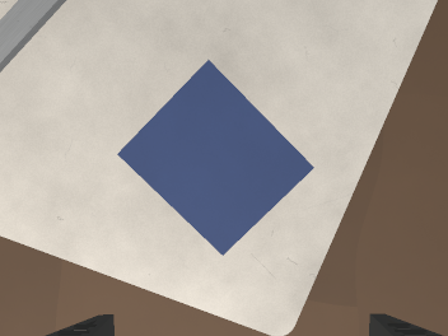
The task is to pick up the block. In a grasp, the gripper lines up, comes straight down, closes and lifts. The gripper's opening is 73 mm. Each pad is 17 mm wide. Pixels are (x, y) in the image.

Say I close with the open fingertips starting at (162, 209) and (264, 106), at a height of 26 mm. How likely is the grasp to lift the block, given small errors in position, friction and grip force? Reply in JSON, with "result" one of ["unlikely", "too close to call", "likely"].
{"result": "likely"}
